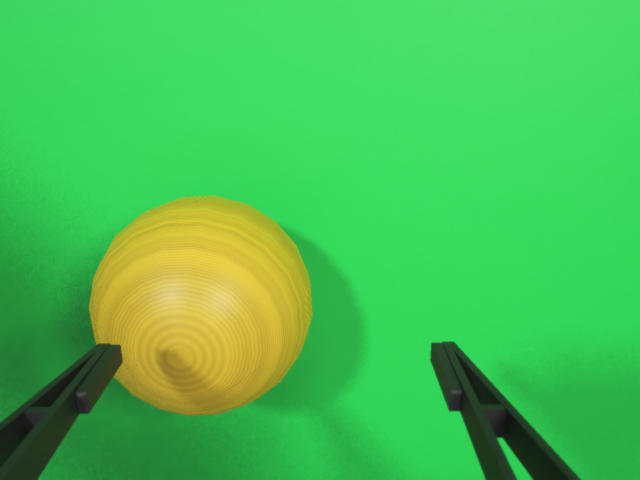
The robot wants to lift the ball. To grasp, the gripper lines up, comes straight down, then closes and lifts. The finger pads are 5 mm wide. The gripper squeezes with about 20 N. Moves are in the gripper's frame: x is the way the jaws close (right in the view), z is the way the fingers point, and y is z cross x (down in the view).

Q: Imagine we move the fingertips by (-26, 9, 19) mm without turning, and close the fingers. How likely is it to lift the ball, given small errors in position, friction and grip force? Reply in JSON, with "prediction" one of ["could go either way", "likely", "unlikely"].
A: {"prediction": "unlikely"}

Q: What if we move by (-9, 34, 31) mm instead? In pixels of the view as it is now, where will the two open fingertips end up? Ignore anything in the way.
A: (141, 403) and (373, 401)

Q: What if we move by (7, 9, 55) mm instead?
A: (205, 290) and (418, 288)
